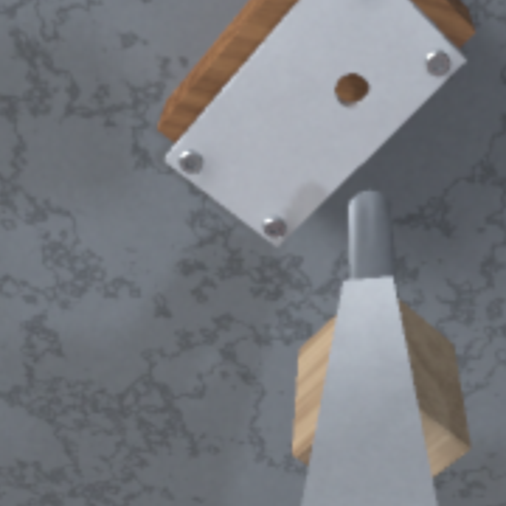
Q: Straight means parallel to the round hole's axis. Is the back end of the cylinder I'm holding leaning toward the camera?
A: Yes.

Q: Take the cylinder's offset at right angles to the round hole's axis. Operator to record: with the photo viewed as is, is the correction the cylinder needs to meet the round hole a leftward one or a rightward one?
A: Leftward

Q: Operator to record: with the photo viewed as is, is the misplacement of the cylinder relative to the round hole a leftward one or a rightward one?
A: Rightward

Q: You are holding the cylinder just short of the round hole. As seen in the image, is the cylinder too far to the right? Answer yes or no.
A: Yes
